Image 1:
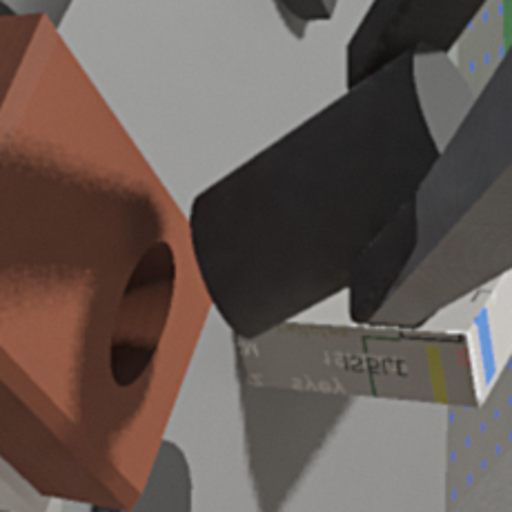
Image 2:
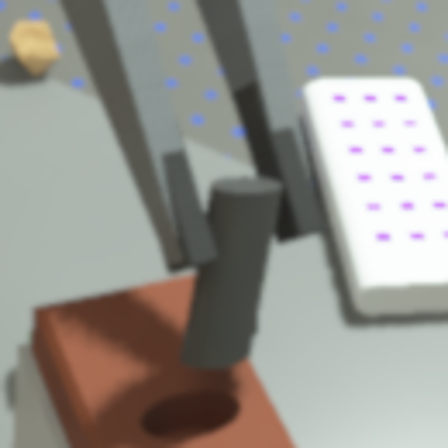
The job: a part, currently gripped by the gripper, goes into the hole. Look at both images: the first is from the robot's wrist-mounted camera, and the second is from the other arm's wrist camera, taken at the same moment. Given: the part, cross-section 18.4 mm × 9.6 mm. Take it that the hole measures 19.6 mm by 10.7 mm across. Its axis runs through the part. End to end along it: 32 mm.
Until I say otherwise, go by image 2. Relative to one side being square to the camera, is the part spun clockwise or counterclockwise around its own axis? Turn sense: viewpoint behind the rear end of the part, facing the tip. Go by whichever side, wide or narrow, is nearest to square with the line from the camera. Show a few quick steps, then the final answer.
Across its tip, its midline runs from (194, 348) to (237, 364)
Square to the camera, that would run from (190, 351) to (241, 360)
So it's rolled about 31° clockwise
So: Clockwise
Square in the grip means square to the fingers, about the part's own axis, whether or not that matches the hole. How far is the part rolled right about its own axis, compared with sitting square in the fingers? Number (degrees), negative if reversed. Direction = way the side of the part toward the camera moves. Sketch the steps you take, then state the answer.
Across its tip, its midline runs from (194, 348) to (237, 364)
Square in the fingers, that would run from (199, 347) to (233, 365)
So it's rolled about 14° right
So: 14
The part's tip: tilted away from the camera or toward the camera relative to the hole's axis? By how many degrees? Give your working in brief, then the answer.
If it were straight, the part would be seen about 41° from end-on
It's seen about 71° from end-on
Its rear end leans 71 - 41 = 30° away from the camera, so its tip points toward the camera
So: 30° toward
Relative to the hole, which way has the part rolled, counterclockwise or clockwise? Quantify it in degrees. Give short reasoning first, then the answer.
Across its tip, its midline runs from (194, 348) to (237, 364)
Matched to the hole, that would run from (204, 346) to (228, 365)
So it's rolled about 29° counterclockwise
So: 29° counterclockwise
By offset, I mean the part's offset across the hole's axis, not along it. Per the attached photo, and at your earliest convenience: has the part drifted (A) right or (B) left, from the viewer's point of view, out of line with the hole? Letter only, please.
A
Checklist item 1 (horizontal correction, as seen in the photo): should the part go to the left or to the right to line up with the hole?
Left
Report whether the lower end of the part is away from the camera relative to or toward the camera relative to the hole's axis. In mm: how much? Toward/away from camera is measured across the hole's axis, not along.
5.8 mm away
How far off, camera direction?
5.8 mm too far from the camera.
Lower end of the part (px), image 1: (226, 264)
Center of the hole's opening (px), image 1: (143, 313)
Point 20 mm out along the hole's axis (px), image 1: (299, 323)
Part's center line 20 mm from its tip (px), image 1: (360, 183)
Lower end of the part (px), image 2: (216, 356)
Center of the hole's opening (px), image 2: (191, 414)
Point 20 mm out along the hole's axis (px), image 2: (204, 345)
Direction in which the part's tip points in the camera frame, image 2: [-0.14, 0.99, 0.06]
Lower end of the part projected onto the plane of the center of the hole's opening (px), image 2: (208, 393)
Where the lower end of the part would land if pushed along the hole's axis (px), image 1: (143, 261)
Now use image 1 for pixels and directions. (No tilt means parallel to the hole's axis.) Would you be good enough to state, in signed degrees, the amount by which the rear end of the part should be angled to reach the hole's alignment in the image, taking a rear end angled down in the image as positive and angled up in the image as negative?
+26°
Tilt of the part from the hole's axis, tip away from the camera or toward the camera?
Away
